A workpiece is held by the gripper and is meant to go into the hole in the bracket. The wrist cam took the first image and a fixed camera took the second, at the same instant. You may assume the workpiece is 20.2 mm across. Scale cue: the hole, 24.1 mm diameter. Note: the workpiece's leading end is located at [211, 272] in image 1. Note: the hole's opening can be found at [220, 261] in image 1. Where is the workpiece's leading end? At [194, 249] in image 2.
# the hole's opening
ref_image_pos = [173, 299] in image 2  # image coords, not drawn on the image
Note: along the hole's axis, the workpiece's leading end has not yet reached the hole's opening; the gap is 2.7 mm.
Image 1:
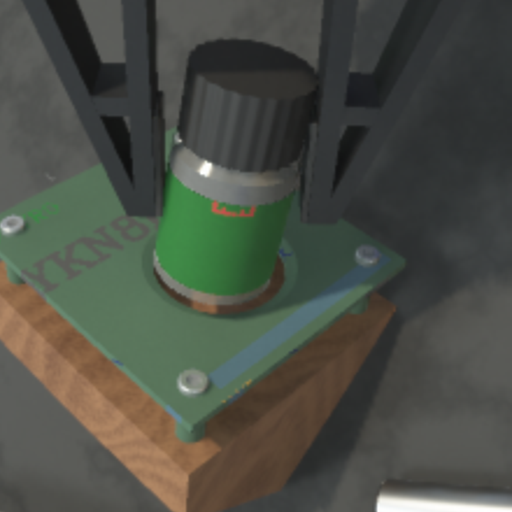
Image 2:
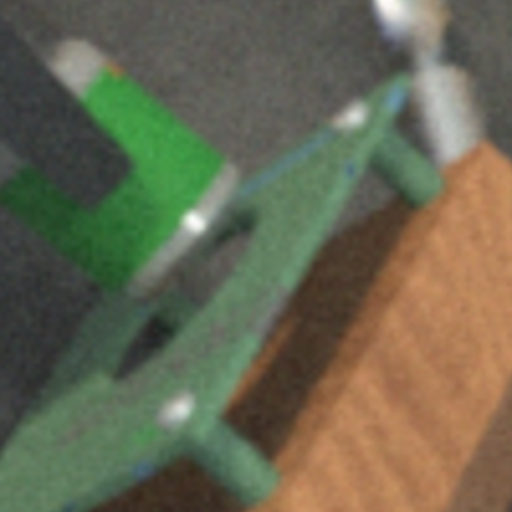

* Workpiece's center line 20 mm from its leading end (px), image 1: [231, 177]
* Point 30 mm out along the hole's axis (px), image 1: [232, 120]
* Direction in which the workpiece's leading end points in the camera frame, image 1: [-0.14, 0.76, 0.63]
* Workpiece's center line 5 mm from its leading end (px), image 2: [161, 222]
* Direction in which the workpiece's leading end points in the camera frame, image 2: [0.77, 0.63, 0.06]
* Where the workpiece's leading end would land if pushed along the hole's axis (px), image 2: [211, 265]
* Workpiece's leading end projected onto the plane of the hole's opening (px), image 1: [210, 284]
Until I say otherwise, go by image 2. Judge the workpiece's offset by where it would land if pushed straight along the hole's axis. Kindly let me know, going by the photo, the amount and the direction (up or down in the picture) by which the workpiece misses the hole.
Up, 6 mm
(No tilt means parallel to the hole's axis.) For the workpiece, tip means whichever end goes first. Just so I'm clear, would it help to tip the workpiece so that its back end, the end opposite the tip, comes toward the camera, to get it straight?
Yes
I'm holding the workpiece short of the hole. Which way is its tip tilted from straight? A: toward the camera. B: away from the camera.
A
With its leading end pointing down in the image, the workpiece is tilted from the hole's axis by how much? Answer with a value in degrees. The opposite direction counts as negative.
-3
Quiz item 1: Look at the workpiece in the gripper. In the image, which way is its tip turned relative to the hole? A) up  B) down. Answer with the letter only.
A
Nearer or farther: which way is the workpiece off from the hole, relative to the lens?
Nearer
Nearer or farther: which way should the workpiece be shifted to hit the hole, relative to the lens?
Farther
